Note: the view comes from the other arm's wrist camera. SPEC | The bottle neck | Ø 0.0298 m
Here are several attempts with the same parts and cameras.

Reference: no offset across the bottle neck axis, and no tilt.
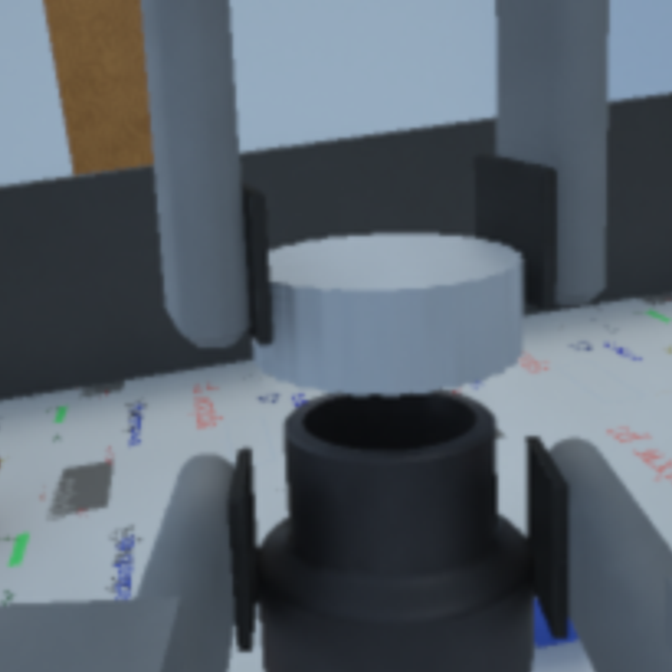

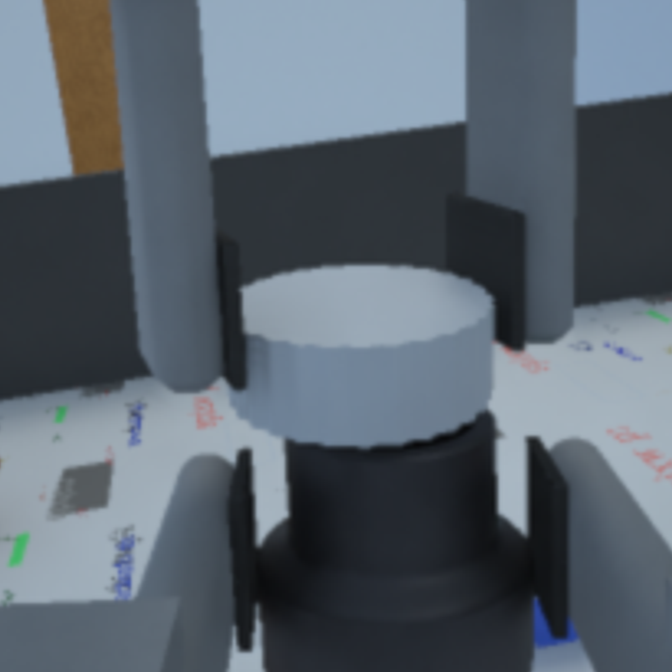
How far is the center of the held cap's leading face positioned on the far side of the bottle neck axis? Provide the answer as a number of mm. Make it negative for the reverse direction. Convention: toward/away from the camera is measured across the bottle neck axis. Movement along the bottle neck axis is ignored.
0.8
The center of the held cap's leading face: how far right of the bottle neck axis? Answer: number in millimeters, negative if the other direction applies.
-4.0
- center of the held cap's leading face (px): [359, 390]

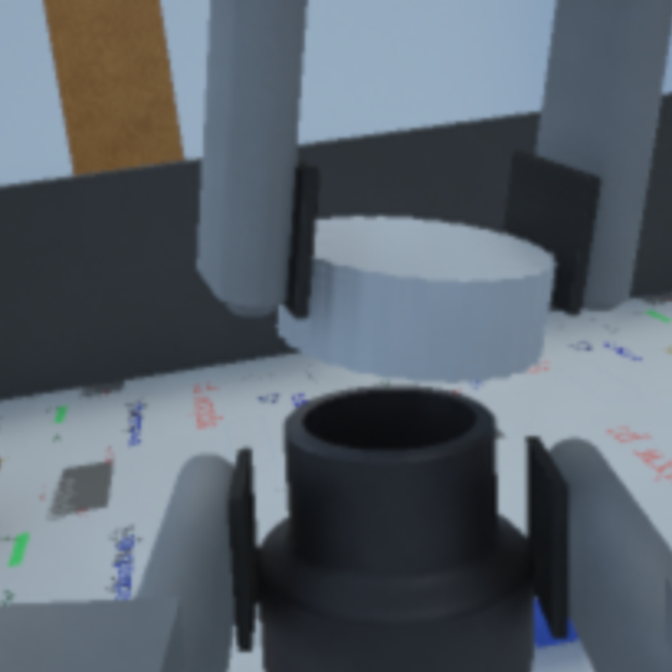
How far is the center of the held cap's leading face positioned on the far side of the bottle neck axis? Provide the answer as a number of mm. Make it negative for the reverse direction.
2.4
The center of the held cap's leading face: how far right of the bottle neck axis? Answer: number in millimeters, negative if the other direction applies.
3.1
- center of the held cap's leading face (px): [409, 336]

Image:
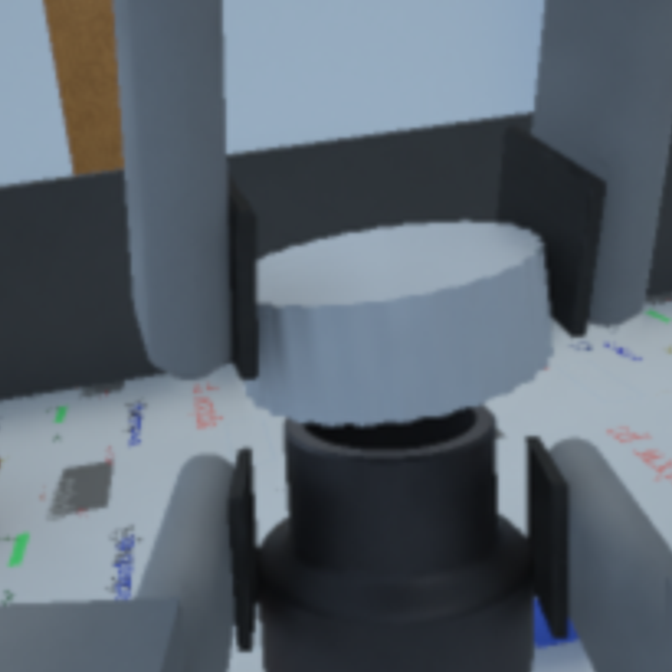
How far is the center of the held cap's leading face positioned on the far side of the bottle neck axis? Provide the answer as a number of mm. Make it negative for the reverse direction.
-18.9
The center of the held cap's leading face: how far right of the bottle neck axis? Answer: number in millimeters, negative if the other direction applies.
1.3
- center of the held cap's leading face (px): [397, 364]
